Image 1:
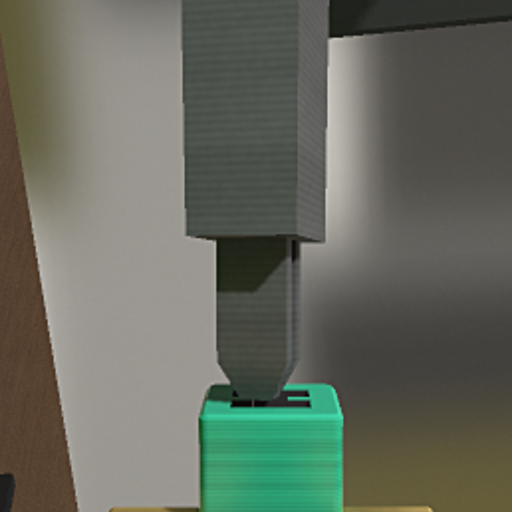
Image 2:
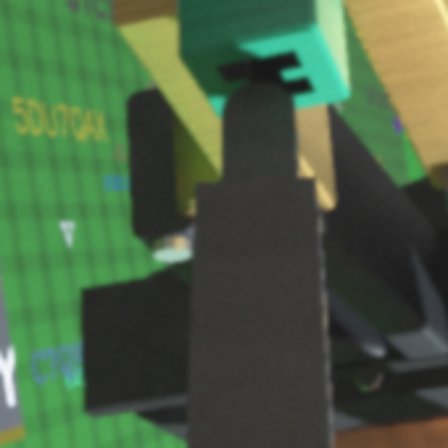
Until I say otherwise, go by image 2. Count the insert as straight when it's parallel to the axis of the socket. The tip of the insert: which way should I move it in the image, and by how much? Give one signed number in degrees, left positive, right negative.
2°
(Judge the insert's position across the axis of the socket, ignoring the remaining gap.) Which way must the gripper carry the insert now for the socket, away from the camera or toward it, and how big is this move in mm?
Toward the camera, 1.6 mm.
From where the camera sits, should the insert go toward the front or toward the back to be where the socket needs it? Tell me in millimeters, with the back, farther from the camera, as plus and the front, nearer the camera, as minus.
-1.6 mm
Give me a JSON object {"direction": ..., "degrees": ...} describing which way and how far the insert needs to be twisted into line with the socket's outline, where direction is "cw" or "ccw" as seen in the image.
{"direction": "ccw", "degrees": 13}
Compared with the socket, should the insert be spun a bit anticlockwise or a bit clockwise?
anticlockwise
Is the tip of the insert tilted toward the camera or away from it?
away
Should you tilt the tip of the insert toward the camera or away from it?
toward
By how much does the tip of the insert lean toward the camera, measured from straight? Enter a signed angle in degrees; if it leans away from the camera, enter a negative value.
-7°
